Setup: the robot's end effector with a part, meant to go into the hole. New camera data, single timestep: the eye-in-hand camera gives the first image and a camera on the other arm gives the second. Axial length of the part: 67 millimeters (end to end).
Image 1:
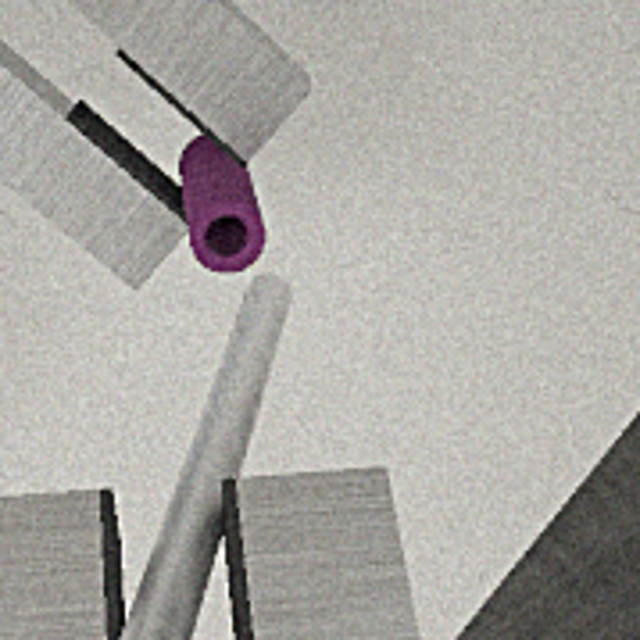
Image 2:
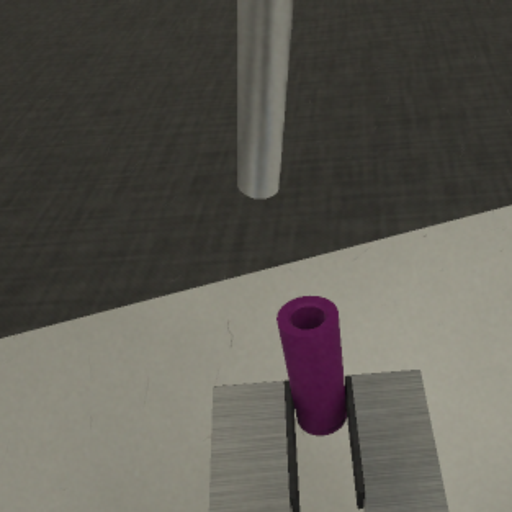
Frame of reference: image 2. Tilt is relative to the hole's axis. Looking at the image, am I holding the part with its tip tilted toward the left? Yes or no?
Yes

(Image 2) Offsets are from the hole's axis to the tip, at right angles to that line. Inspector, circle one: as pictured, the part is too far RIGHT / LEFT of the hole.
Left

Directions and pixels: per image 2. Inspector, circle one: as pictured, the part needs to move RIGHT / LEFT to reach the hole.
Right

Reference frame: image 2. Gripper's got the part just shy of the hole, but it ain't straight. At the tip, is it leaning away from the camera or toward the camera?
Away

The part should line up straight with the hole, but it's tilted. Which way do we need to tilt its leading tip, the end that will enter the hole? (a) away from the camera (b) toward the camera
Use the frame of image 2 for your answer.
b

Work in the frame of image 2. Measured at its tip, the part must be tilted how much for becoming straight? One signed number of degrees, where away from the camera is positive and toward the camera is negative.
-11°
